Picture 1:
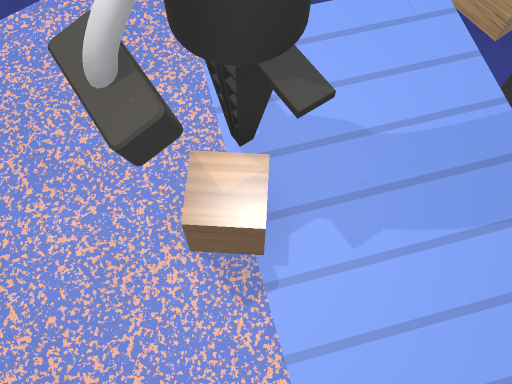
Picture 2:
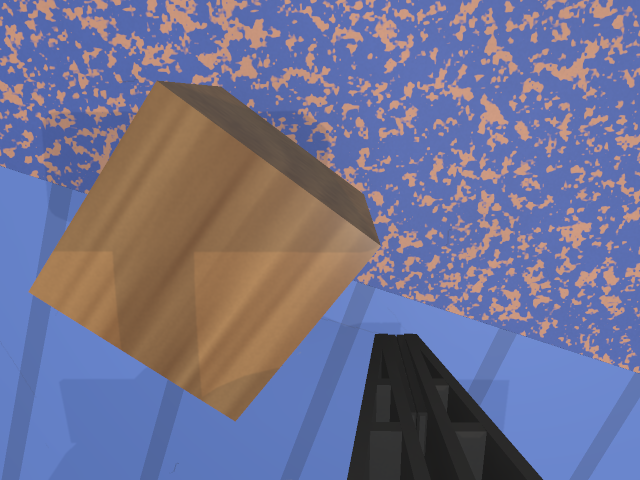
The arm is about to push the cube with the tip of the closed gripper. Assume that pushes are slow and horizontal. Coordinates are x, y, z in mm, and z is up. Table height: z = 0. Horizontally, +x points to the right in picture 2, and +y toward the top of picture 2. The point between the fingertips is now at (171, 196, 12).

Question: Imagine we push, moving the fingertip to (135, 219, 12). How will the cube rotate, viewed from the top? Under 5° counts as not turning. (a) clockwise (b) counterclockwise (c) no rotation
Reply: a

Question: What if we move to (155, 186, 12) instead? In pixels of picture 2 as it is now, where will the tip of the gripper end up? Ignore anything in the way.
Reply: (340, 381)
